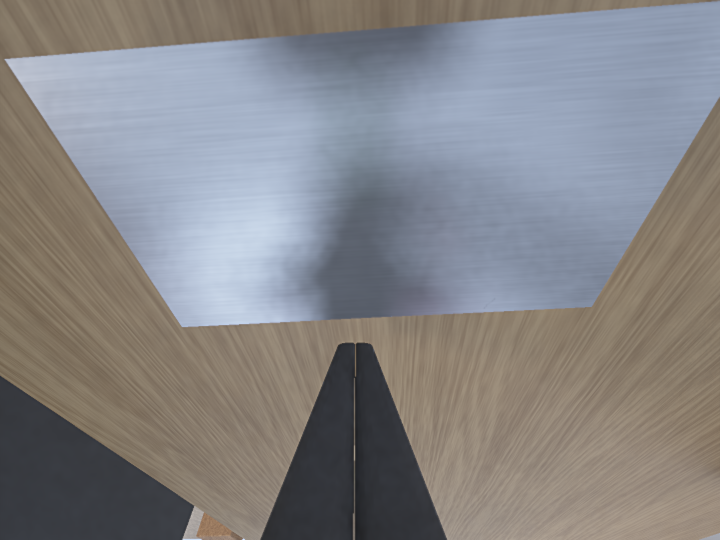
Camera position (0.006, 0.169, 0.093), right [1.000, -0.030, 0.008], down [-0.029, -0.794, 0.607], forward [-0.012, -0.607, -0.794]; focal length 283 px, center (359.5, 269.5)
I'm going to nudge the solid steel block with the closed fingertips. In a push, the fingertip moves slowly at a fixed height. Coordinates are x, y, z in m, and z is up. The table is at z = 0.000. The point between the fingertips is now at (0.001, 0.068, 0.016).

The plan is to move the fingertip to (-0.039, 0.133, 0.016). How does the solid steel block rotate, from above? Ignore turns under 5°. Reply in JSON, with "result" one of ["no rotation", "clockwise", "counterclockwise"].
{"result": "clockwise"}
